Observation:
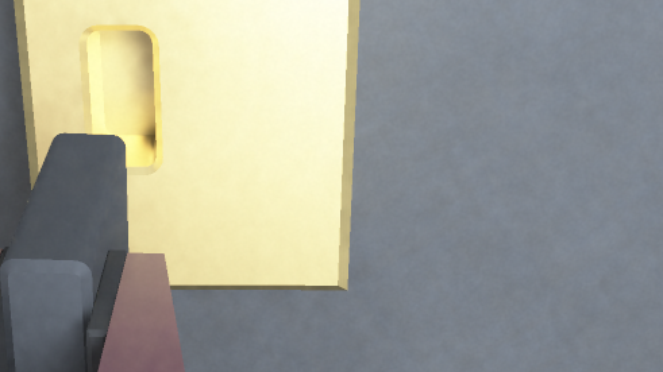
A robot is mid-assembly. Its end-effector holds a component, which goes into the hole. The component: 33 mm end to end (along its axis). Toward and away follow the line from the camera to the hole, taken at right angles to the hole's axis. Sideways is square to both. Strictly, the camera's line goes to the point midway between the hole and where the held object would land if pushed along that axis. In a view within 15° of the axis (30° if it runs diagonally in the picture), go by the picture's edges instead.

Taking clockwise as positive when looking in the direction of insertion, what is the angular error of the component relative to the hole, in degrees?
1.7°
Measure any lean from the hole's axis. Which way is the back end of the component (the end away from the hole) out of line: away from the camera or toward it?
Away from the camera
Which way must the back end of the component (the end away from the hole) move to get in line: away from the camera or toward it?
Toward it
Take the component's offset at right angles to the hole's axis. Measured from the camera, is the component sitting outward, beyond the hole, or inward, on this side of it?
Outward
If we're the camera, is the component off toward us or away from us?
away from us
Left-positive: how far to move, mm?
0.7 mm
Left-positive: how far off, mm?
-0.7 mm
